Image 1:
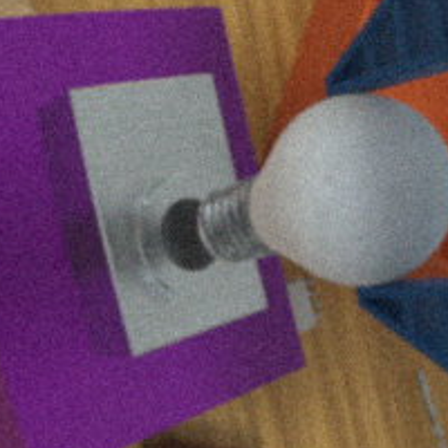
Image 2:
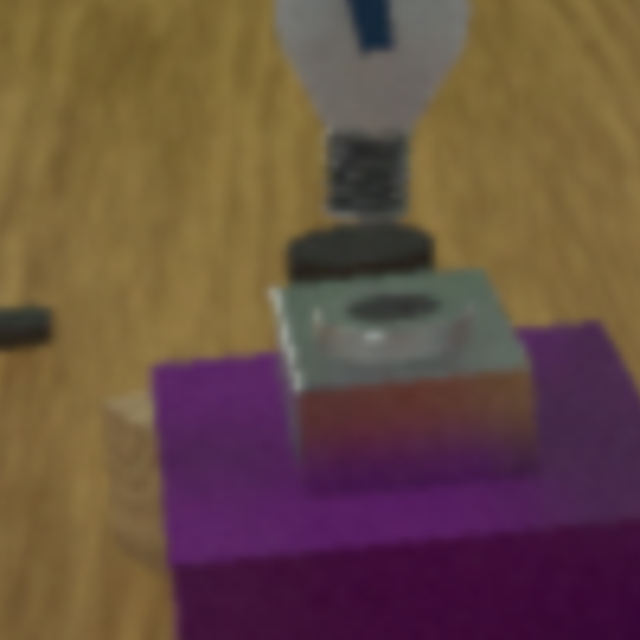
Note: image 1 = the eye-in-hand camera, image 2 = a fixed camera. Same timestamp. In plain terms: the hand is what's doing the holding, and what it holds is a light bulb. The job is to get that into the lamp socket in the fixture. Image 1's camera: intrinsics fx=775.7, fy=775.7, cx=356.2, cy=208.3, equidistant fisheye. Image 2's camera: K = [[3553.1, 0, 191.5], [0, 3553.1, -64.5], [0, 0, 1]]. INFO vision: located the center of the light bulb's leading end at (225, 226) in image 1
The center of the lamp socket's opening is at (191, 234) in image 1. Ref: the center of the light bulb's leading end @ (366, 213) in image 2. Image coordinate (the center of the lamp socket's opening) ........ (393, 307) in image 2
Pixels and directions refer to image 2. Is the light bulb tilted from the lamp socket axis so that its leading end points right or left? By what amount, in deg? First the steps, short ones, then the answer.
Leading end at (366, 213)
30 mm back along its center line: (370, 54)
If it were straight, that would be at (353, 56)
The difference has a component of 17.1 px right
At about 5.42 px/mm, that's 17.1 / 5.42 = 3.2 mm
Its rear end leans asin(3.2 / 30) = 6° that way, so its leading end points left
Answer: 6 degrees left

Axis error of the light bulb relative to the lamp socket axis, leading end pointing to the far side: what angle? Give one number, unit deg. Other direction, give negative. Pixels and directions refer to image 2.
-3

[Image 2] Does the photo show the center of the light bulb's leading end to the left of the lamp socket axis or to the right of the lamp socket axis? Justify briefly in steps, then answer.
Leading end at (366, 213), lamp socket at (393, 307)
Gap along the axis ≈ 18.5 mm
Pushed straight in, it lands at (374, 308)
Its miss has a component of 19.0 px left
Scale that way ≈ 5.35 px/mm
Offset = 19.0 / 5.35 = 3.6 mm
Answer: left

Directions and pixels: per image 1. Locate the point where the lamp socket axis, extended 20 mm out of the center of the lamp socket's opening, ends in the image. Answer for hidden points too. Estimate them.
(241, 224)

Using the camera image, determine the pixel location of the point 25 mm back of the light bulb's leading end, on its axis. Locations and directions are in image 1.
(308, 203)

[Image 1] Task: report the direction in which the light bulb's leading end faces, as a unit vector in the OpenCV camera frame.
[-0.77, 0.19, 0.61]

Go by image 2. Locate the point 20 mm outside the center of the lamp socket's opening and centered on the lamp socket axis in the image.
(384, 204)

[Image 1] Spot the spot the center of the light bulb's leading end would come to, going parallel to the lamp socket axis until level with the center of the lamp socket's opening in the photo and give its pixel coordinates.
(179, 235)

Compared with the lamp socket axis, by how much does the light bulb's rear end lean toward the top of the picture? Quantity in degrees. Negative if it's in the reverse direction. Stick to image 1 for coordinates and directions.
+3

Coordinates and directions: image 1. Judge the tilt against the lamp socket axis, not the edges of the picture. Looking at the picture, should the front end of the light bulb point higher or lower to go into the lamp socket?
higher
